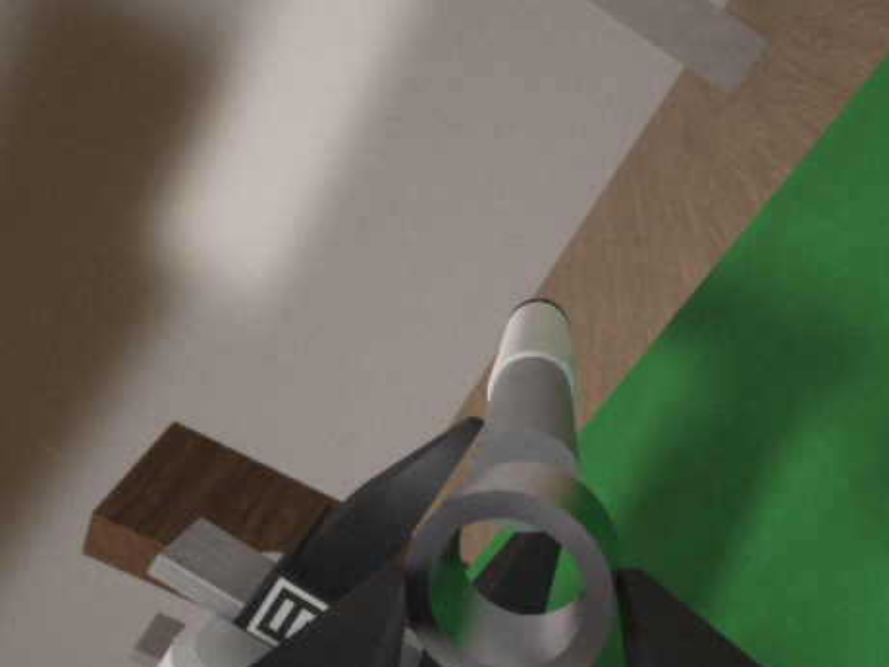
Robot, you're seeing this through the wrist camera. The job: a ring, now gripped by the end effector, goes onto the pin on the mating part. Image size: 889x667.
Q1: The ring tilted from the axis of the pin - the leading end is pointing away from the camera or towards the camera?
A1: Away

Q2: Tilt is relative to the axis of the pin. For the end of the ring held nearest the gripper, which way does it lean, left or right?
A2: left

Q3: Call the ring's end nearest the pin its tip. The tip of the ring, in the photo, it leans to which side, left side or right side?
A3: right

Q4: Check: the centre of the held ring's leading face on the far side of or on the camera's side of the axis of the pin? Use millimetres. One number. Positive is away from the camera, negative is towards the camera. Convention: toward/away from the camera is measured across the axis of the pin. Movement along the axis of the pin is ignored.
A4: 3.5

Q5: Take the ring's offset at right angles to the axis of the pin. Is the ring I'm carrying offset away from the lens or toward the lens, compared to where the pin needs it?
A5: It's offset away from the lens.

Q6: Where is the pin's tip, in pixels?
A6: (523, 481)

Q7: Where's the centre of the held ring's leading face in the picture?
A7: (525, 551)

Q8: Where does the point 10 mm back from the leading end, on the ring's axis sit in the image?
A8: (514, 574)

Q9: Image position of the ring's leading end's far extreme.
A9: (516, 636)

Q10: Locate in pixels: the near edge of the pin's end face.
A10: (528, 428)

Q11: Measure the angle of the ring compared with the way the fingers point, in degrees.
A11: 19

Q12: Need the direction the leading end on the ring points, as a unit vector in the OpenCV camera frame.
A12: [0.22, -0.16, 0.96]

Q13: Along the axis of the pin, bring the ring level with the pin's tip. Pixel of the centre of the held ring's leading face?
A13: (529, 498)

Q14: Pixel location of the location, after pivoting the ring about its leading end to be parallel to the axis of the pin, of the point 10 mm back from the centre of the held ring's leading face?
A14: (523, 583)

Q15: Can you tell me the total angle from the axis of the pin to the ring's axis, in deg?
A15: 11
